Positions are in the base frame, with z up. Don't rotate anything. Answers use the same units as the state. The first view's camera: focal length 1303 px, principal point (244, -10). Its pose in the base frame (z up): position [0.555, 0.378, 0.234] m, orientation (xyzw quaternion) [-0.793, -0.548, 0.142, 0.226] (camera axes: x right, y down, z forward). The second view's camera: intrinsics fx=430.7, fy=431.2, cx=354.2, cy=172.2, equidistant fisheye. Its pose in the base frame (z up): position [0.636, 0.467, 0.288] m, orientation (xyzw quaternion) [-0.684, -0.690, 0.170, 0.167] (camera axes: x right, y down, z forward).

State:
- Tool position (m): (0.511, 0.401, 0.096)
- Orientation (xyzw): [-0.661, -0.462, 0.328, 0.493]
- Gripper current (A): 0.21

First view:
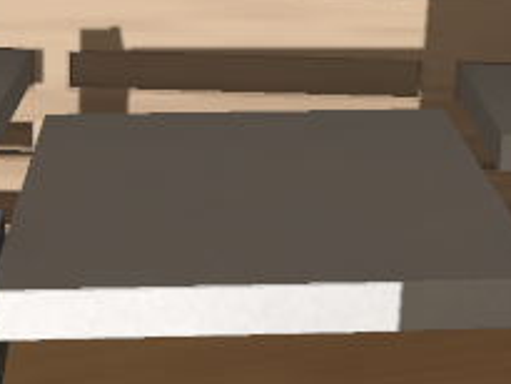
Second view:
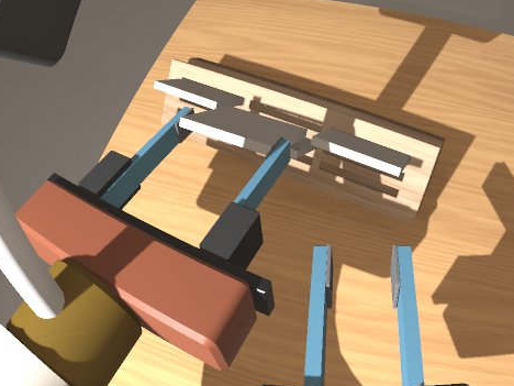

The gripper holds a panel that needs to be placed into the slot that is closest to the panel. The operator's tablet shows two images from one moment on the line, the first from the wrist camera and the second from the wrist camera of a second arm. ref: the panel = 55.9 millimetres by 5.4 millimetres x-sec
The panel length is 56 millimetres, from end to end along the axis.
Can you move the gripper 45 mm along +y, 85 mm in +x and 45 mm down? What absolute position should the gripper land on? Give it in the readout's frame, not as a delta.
(0.596, 0.446, 0.051)
